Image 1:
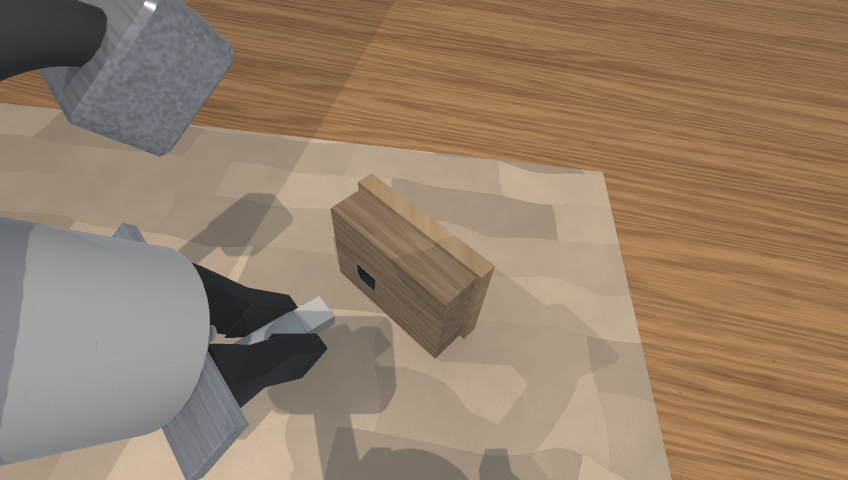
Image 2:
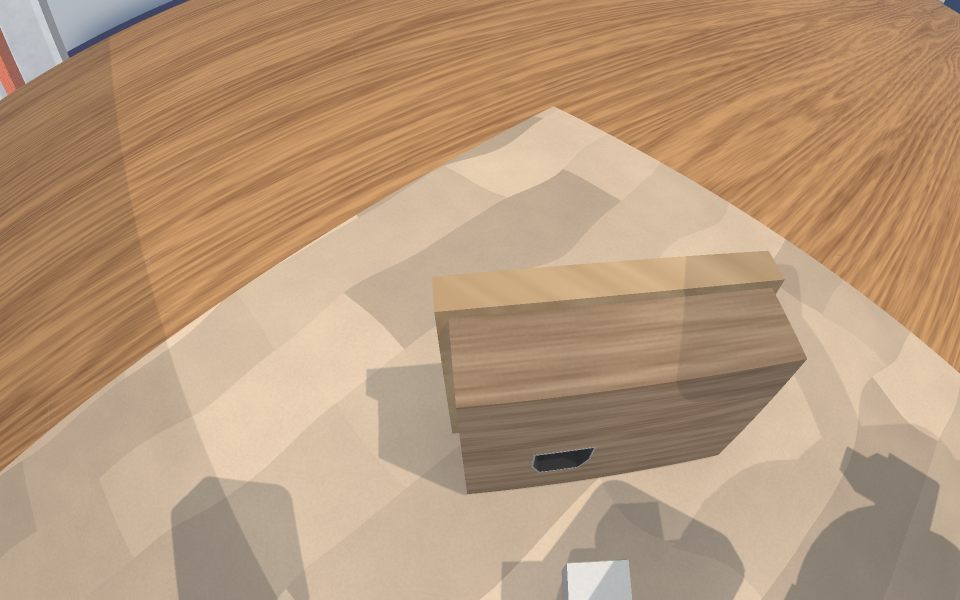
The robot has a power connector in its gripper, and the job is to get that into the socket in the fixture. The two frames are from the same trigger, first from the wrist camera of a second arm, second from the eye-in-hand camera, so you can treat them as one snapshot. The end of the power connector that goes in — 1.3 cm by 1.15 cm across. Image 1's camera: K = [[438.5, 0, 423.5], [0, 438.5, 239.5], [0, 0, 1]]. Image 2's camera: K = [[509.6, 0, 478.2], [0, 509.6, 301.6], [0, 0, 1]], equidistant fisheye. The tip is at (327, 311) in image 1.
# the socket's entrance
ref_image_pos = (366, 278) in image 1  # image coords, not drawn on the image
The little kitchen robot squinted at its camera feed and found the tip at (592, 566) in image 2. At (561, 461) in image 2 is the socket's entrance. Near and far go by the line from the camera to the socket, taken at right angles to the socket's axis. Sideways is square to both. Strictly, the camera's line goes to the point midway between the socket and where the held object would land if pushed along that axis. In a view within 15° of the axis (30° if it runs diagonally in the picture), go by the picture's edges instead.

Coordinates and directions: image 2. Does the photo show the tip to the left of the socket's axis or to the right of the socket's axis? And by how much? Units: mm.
2.4 mm right
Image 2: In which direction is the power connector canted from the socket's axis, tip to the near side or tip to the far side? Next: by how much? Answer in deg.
4.8° to the far side
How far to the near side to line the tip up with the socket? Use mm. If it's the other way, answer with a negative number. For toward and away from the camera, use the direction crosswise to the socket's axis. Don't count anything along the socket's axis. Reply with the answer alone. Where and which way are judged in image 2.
-0.9
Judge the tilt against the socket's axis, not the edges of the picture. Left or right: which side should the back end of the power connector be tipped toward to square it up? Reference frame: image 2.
Right
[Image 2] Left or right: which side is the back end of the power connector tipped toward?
Left
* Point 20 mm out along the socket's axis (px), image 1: (335, 302)
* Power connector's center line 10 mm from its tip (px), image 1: (308, 323)
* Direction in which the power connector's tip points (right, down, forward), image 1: [0.76, -0.43, 0.48]
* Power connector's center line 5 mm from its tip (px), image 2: (593, 588)
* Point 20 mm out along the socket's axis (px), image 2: (576, 543)
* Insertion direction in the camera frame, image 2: [-0.10, -0.78, 0.62]
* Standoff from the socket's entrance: 26.0 mm
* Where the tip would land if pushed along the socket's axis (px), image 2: (571, 457)
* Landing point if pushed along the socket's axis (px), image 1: (369, 279)
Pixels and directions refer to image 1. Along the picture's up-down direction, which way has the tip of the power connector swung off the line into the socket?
Downward
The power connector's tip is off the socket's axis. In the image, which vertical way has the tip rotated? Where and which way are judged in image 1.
Down
